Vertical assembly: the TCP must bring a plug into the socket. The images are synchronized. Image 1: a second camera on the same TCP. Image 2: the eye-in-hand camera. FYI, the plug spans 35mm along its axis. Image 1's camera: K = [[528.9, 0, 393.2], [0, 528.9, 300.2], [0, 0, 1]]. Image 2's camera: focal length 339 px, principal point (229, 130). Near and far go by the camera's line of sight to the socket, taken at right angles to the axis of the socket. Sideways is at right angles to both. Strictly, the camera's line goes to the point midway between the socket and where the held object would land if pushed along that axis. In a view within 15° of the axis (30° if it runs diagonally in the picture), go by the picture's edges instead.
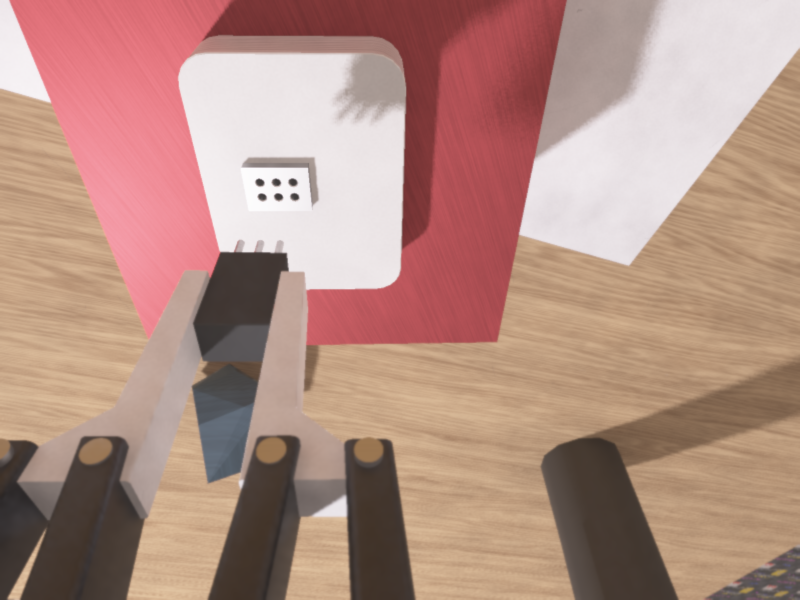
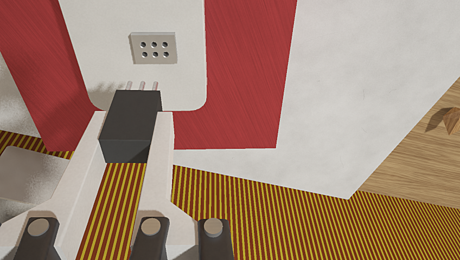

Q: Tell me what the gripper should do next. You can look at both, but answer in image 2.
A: It's lined up and straight, so push it straight in.

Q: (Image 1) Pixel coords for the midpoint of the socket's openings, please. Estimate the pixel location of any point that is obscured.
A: (277, 190)

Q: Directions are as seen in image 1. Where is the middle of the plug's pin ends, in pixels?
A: (261, 251)

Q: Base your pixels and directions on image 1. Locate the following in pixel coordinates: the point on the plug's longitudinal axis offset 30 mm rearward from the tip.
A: (241, 326)

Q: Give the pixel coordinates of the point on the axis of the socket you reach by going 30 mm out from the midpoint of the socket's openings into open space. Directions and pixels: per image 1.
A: (262, 246)

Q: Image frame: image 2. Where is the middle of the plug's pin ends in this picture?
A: (143, 88)

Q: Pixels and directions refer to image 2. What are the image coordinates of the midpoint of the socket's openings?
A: (154, 49)

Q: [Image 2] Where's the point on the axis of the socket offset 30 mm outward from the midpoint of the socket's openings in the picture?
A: (145, 84)

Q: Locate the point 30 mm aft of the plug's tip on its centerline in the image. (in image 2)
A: (130, 140)

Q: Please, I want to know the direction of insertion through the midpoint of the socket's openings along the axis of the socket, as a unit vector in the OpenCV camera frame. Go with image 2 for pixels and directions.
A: [-0.03, -0.66, 0.75]

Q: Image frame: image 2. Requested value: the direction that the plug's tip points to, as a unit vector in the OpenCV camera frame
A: [-0.03, -0.68, 0.73]

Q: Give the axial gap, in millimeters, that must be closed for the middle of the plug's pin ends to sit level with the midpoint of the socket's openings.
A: 32 mm

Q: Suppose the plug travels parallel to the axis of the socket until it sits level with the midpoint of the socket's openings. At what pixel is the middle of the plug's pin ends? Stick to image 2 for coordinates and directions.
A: (154, 49)

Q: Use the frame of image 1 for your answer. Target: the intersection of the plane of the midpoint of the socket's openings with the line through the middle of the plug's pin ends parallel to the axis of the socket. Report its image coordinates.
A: (277, 190)

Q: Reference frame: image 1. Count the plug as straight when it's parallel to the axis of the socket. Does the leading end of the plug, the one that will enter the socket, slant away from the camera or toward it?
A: away

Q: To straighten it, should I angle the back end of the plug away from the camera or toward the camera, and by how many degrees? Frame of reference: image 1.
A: Away from the camera, 2.0 degrees
